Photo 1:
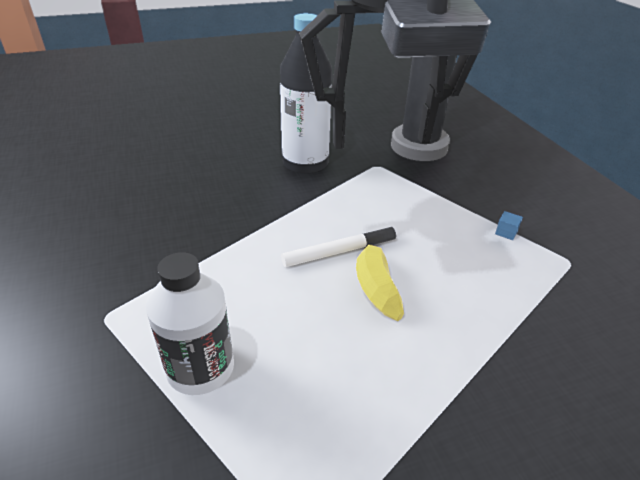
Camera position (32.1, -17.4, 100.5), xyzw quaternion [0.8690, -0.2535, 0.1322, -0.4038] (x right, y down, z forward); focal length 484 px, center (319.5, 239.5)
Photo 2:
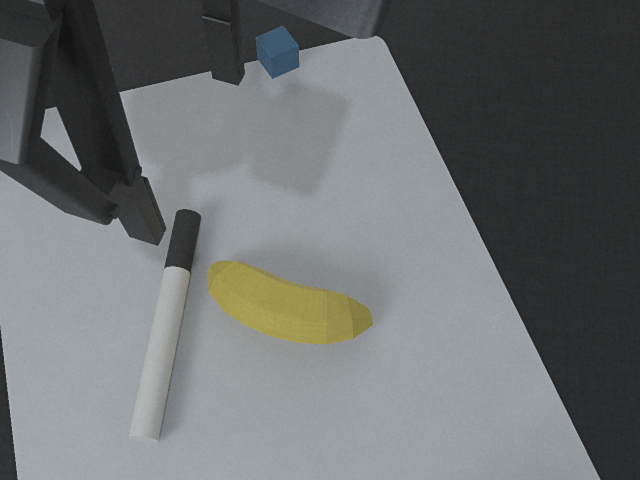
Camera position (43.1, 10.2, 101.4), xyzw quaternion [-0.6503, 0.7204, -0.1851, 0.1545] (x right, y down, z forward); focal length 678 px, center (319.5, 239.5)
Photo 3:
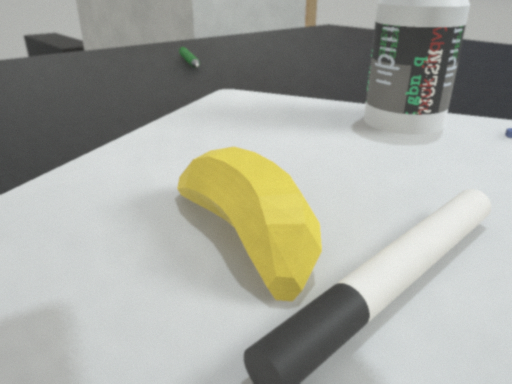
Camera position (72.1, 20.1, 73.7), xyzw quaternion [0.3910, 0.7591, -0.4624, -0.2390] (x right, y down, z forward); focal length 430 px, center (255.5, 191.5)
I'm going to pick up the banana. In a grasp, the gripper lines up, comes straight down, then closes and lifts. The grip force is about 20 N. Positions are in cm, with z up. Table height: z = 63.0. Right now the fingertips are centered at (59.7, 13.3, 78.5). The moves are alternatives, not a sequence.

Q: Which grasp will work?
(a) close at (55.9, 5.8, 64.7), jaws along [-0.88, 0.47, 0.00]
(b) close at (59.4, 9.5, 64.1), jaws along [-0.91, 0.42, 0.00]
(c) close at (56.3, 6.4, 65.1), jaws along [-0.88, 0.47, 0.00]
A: (b)

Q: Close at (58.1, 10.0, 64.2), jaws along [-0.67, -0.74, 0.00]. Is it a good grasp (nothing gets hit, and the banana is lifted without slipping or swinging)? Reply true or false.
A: false

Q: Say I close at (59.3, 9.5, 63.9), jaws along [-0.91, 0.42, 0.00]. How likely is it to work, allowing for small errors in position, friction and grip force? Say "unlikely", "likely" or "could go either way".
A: likely

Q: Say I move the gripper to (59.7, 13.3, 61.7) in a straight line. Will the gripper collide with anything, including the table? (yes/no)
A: yes

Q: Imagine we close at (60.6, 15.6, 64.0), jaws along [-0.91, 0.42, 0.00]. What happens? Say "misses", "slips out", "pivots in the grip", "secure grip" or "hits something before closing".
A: hits something before closing

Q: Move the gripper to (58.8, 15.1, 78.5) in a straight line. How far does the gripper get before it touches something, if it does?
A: All the way

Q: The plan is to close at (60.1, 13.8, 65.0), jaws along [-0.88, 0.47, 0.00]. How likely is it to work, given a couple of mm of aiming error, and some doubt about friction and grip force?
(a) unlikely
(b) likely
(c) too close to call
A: c

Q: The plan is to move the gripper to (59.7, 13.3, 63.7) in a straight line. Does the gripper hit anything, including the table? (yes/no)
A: no
